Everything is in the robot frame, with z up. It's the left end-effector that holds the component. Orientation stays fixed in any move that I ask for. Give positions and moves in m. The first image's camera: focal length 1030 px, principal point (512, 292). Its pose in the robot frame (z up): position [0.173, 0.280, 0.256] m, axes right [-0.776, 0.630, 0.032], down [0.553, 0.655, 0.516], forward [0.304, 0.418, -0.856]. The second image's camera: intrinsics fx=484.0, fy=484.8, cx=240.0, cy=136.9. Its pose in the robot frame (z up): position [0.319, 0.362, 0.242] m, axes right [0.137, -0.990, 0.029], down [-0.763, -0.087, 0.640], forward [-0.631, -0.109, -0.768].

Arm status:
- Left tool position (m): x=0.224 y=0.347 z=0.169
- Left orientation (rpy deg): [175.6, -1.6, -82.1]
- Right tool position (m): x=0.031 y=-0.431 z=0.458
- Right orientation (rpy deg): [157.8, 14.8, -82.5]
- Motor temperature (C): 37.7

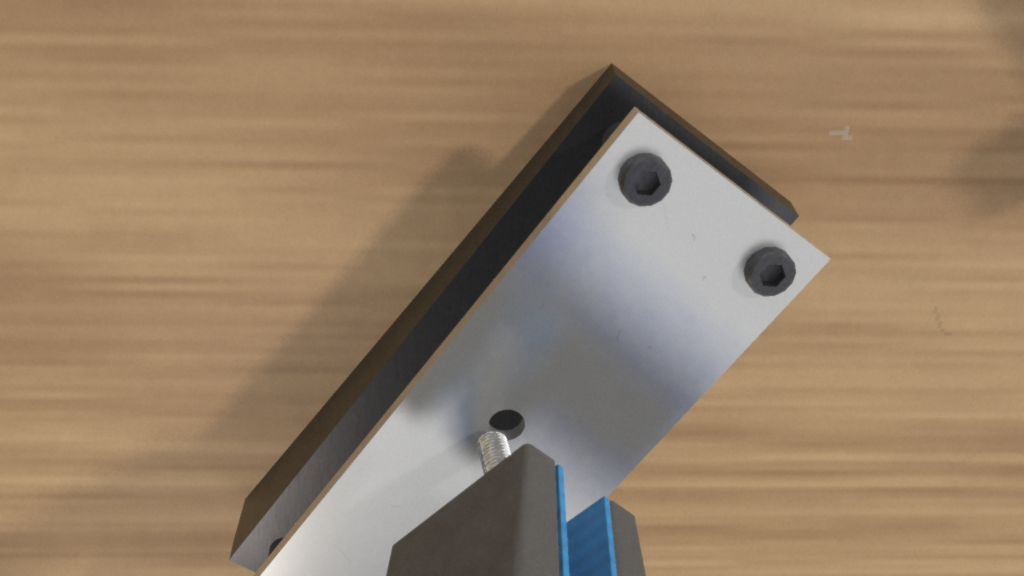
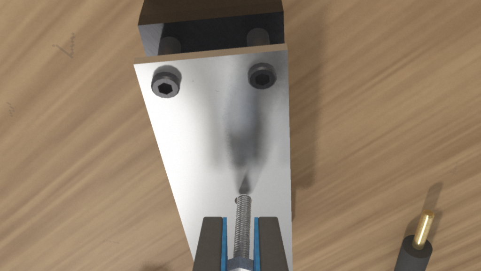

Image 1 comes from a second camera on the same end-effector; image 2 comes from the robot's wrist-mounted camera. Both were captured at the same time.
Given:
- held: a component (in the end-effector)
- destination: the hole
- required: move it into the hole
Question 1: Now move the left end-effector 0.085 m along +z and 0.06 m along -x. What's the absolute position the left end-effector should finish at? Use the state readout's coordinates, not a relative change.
x=0.164 y=0.347 z=0.254
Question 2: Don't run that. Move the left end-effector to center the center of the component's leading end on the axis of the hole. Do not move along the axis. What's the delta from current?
x=-0.003 y=0.000 z=0.000
